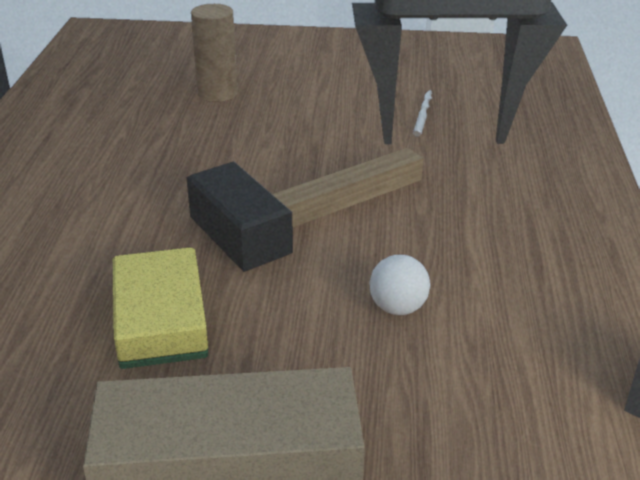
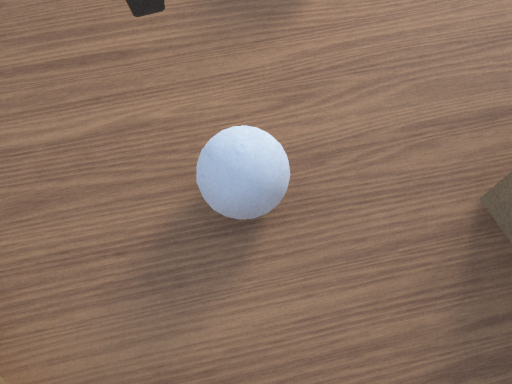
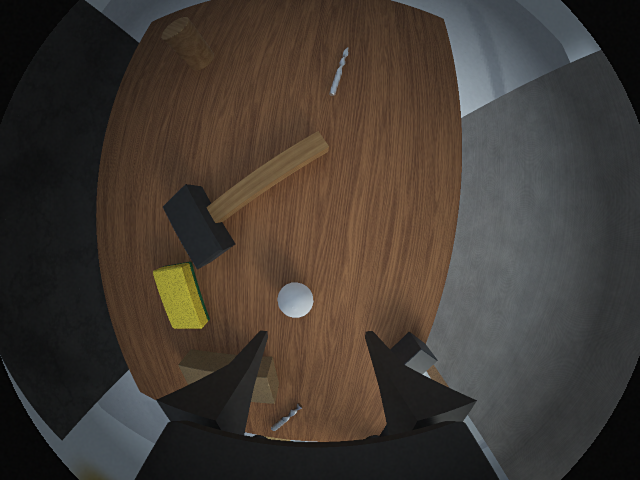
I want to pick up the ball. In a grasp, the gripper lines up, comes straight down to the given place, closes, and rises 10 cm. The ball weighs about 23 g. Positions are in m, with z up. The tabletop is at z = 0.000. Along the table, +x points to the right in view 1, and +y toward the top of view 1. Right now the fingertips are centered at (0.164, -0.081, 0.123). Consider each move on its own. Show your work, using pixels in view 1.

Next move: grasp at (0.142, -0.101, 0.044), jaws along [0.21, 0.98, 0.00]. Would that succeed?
Open fingertips: (399, 288) and (412, 229)
Their height above the table: 0.044 m
Way in: clear.
Between the pads: nothing. They close 0.002 m short of it.
Answer: No.

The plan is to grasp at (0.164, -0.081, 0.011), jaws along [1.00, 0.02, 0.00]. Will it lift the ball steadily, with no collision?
Open fingertips: (382, 277) and (477, 276)
Their height above the table: 0.011 m
Way in: a finger hits the ball at (384, 262).
Answer: No.

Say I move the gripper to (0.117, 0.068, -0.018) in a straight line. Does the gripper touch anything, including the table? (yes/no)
Path of the gripper's tip: (443, 142) to (357, 199)
Height above the table: 0.123 m to -0.018 m
After 0.152 m, a finger hits the mallet at (334, 188).
Answer: yes
